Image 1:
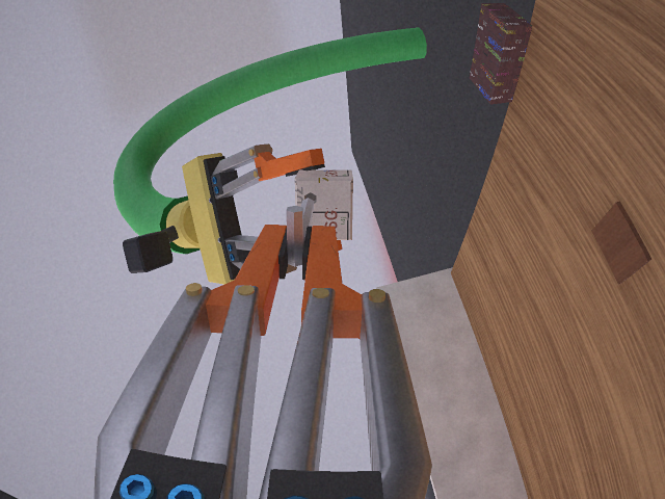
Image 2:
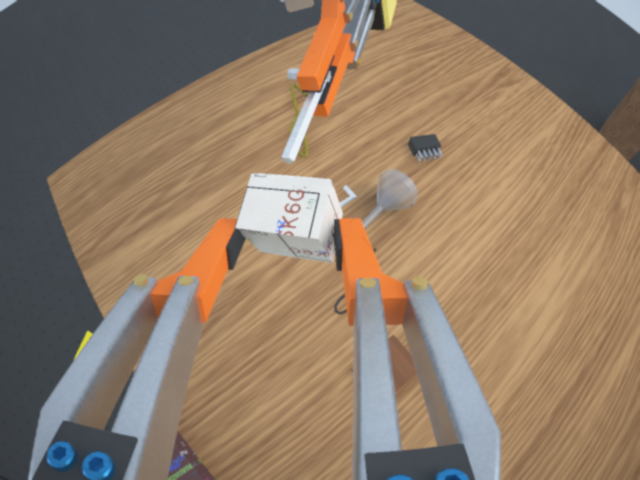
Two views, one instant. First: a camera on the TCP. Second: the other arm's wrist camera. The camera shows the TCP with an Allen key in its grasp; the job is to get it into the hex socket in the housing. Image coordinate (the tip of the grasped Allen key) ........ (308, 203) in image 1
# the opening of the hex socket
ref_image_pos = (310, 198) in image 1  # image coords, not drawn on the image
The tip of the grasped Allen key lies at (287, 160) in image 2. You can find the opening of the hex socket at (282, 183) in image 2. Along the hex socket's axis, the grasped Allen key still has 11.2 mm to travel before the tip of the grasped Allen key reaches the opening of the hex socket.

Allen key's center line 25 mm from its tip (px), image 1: (303, 224)
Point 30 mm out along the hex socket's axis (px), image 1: (305, 215)
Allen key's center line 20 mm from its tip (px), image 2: (301, 124)
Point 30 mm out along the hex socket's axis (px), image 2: (298, 126)
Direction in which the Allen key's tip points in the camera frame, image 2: [-0.30, 0.91, -0.28]
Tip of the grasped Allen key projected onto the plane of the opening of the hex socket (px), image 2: (280, 182)
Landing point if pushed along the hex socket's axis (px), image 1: (310, 198)
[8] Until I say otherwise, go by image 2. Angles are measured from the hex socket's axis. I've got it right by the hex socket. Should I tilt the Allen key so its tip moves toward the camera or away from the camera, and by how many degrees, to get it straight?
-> Tip toward the camera, 3°
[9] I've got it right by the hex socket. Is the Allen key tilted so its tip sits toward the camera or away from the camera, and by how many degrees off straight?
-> Tip away from the camera, 3°
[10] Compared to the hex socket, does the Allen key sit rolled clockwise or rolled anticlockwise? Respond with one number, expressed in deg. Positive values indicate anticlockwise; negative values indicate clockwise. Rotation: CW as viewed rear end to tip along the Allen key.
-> -2
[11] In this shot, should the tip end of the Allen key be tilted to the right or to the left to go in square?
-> It should be tilted to the right.
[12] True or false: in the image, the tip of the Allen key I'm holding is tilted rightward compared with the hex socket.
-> False
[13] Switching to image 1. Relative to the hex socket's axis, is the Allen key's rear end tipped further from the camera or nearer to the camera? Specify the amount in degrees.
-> 6 degrees further
